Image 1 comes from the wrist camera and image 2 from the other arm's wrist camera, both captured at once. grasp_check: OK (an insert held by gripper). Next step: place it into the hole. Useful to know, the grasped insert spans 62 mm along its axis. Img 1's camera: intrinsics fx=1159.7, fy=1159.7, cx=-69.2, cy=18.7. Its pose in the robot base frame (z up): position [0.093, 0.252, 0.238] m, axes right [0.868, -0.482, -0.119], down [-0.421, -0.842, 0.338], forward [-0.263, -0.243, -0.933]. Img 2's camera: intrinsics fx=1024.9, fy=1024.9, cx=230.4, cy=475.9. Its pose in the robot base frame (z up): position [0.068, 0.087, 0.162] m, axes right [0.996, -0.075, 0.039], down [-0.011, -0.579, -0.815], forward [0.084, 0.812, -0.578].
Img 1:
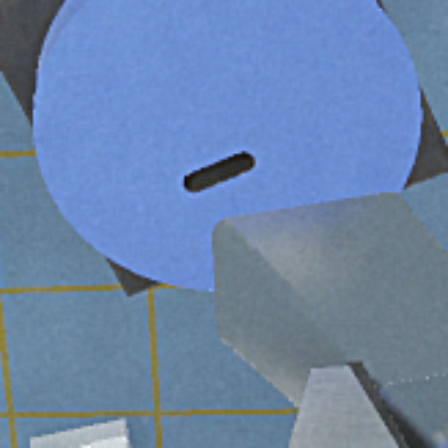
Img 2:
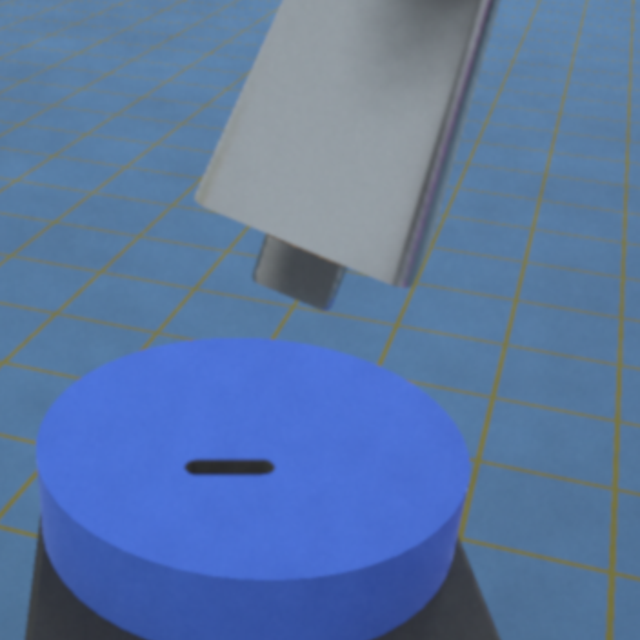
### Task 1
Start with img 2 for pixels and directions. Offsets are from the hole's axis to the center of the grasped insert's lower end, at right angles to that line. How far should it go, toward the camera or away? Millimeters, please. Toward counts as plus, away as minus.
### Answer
+1 mm

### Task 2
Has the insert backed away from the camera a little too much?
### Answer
Yes

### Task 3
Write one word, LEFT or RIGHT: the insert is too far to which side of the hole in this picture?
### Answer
RIGHT

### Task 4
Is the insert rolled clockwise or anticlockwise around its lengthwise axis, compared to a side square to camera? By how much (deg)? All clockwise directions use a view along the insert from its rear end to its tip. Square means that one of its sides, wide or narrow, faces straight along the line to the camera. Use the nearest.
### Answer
Clockwise, 7 degrees

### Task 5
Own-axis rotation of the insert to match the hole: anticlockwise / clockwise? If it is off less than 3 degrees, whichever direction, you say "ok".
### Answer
Anticlockwise

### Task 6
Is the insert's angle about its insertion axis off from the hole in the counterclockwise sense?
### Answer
No.

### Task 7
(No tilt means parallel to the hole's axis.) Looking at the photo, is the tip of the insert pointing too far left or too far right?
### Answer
It's pointing too far left.

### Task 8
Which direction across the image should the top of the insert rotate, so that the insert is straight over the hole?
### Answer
Left
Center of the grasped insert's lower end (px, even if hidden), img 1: [281, 238]
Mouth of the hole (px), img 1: [218, 172]
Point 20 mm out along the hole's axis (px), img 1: [238, 252]
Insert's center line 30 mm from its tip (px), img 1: [417, 381]
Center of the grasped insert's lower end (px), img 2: [290, 293]
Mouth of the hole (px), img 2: [229, 467]
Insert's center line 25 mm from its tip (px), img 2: [384, 35]
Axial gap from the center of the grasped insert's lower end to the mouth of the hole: 21 mm
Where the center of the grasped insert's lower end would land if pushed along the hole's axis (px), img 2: [276, 466]
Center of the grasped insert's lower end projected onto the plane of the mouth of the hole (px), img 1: [255, 156]
